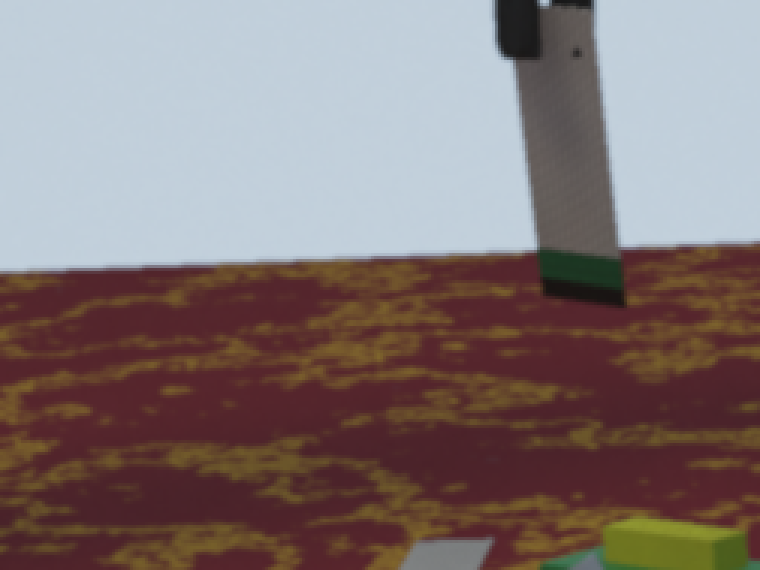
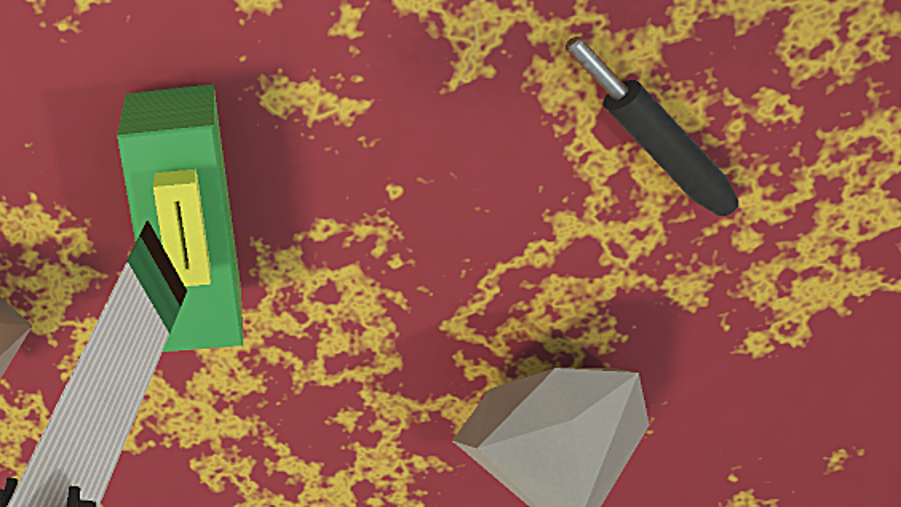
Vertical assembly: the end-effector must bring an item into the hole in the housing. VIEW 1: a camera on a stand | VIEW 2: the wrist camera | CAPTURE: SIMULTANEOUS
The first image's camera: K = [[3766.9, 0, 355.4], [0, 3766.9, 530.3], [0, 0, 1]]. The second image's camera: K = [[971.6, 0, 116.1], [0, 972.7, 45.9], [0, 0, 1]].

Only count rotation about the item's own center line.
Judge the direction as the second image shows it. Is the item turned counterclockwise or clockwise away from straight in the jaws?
Counterclockwise

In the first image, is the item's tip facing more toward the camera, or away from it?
Away
